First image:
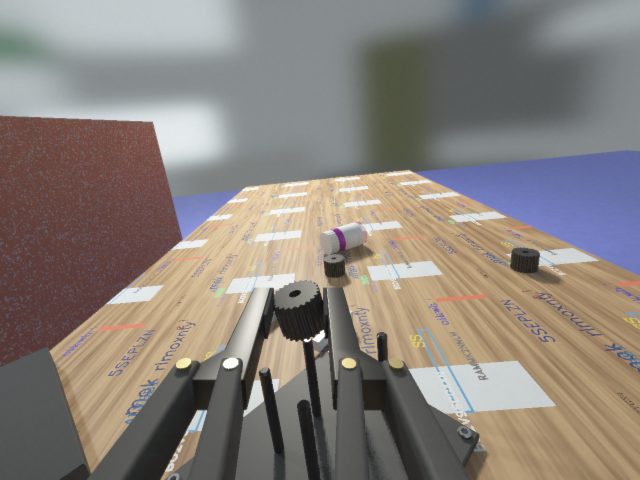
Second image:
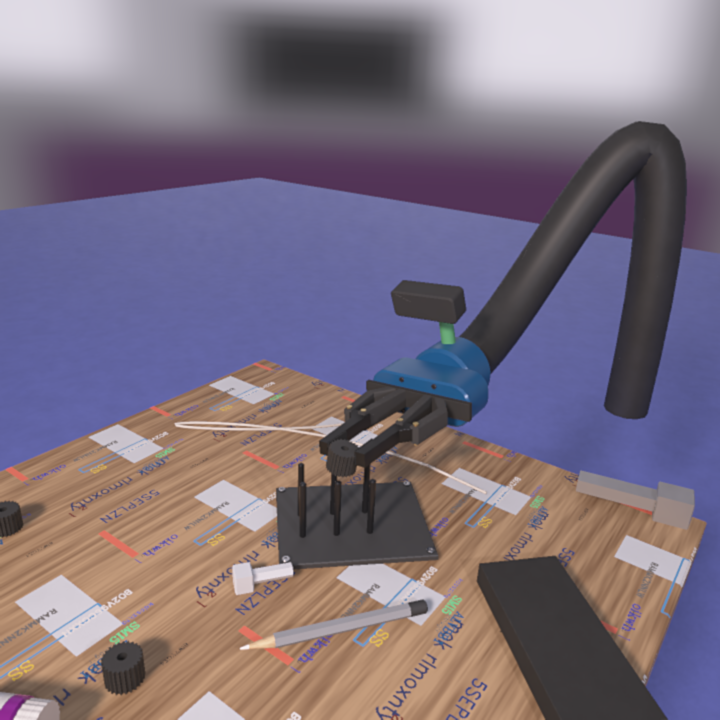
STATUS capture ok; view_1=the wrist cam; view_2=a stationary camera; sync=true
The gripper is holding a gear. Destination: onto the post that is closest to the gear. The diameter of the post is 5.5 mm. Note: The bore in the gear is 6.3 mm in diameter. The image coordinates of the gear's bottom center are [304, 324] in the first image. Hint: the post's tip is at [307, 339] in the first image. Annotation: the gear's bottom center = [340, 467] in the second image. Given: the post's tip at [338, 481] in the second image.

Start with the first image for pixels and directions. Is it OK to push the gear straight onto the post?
No. Swing the gear's rear end 9° right, pivoting on its bottom. Move the gear 2.8 mm farther from the camera. Then slide it straight on.

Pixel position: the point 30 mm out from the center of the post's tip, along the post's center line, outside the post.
[300, 289]

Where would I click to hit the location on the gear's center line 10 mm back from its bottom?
[299, 308]

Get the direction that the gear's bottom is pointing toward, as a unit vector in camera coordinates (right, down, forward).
[0.25, 0.91, 0.33]

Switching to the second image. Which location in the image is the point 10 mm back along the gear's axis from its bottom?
[342, 457]

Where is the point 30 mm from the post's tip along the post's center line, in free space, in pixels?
[339, 449]

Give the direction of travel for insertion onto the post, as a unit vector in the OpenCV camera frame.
[-0.04, 0.92, 0.40]

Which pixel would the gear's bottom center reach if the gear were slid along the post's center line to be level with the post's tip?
[340, 479]

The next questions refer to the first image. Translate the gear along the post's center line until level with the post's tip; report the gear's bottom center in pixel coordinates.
[307, 342]

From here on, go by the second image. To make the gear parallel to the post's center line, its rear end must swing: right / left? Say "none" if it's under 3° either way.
Left

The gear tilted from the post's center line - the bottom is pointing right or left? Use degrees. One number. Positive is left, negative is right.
8
